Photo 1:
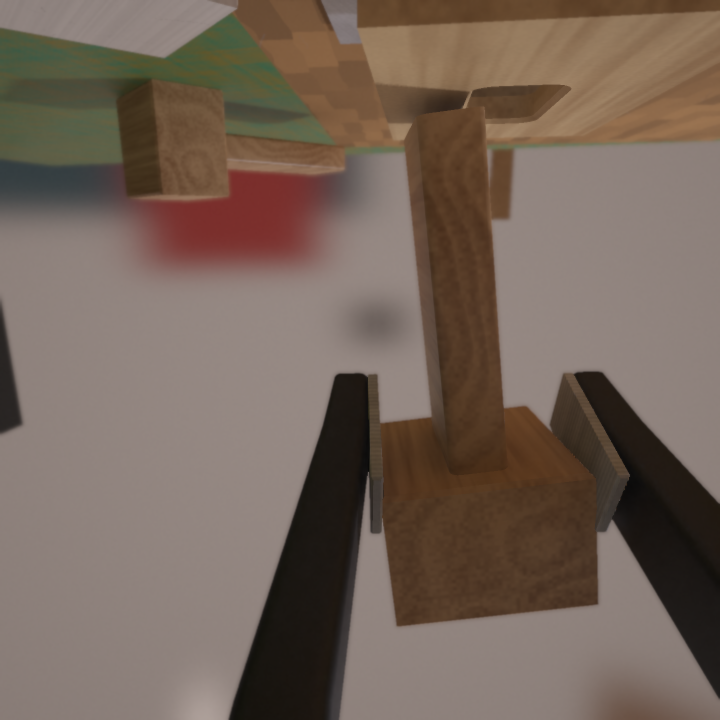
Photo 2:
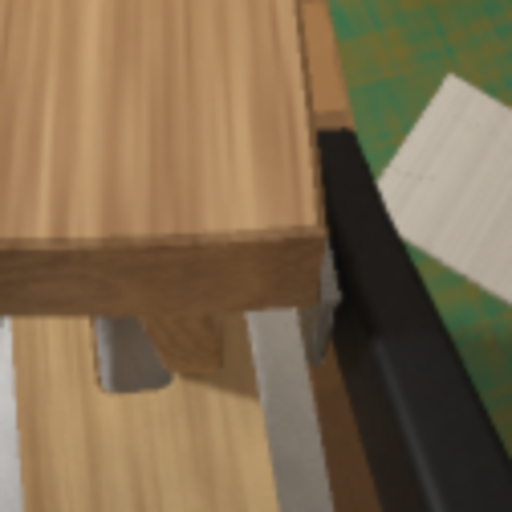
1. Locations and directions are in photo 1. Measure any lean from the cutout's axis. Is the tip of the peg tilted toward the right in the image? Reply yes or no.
no

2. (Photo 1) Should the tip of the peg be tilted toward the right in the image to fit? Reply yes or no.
yes

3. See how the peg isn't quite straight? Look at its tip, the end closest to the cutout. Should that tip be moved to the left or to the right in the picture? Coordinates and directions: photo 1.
Right

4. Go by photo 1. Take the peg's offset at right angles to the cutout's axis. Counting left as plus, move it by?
-13.6 mm

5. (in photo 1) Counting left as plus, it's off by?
13.6 mm

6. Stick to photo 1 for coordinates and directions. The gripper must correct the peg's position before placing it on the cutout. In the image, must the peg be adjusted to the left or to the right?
To the right
